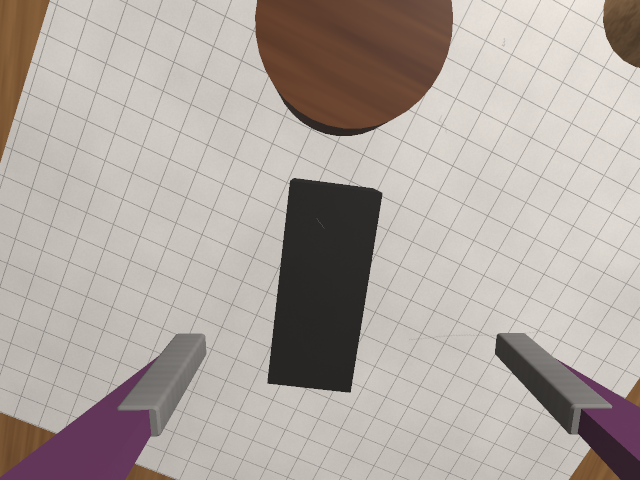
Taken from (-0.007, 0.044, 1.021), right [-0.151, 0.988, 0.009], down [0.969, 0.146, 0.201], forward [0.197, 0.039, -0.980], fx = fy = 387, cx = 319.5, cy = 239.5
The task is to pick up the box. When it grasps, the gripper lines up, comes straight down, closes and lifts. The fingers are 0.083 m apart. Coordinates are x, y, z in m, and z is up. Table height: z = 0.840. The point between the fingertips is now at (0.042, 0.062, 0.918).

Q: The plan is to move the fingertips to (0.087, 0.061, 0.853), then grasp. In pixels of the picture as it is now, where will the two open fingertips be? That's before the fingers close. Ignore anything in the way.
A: (233, 366) and (408, 365)

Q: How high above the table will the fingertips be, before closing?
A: 0.013 m

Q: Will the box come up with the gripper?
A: Yes

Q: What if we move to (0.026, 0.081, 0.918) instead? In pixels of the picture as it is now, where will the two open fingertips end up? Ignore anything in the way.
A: (278, 299) and (573, 299)

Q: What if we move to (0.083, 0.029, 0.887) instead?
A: (132, 391) and (349, 391)
